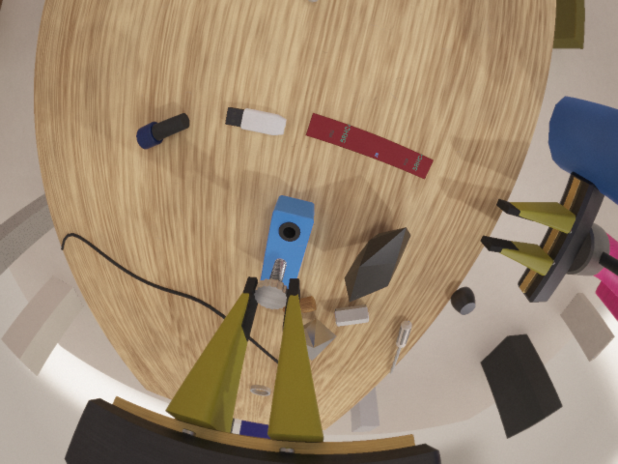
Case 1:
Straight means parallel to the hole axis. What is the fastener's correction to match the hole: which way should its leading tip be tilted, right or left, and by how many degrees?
Left, 3 degrees
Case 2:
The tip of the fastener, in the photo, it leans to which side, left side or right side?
right
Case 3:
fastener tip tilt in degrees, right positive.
3
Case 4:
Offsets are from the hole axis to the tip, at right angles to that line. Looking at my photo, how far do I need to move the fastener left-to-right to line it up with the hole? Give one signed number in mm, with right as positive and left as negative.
+1 mm
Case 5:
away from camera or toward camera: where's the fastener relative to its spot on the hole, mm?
away from camera, 12 mm
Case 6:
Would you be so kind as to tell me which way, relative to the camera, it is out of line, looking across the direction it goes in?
Away from the camera
